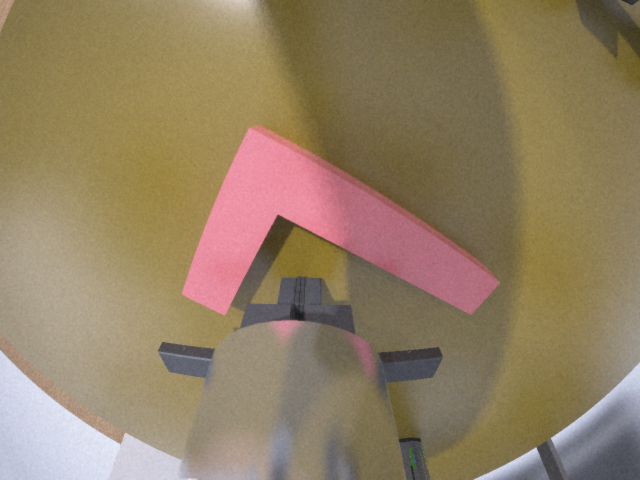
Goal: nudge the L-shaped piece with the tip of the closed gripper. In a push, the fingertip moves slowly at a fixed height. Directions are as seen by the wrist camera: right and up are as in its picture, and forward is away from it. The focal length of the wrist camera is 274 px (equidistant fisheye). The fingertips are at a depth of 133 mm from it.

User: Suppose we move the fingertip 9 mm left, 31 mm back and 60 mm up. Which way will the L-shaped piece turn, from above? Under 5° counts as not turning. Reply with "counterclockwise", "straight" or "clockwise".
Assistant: clockwise

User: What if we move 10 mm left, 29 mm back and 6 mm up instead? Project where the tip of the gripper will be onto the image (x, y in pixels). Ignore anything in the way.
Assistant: (271, 293)

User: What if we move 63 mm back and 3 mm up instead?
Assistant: (285, 331)
